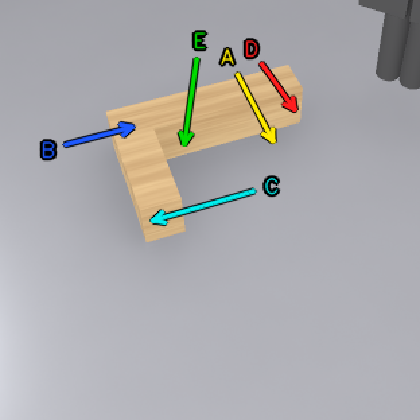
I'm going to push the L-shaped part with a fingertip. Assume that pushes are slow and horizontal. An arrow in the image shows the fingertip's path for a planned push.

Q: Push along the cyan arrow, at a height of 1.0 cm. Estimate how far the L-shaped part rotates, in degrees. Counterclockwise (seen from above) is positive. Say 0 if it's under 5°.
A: -25
